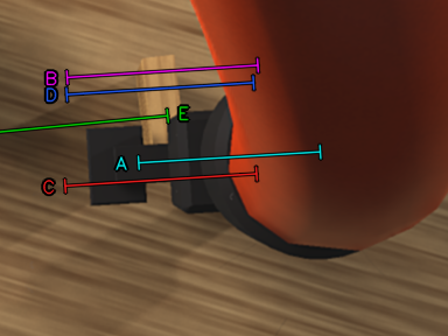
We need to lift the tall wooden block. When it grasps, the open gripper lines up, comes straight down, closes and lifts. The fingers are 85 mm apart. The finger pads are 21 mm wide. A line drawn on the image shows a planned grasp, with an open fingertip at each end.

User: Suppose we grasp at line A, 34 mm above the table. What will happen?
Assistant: It slips out of the fingers as they lift.
